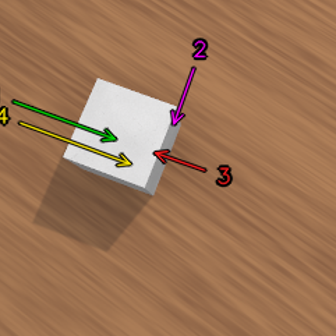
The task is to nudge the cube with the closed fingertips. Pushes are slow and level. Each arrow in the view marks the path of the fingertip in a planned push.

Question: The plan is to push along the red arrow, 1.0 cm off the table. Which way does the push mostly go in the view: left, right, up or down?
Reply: left

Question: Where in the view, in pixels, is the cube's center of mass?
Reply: (126, 139)

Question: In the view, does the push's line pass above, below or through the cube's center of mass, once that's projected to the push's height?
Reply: Through it

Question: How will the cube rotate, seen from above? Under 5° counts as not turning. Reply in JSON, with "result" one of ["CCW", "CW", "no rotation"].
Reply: {"result": "no rotation"}
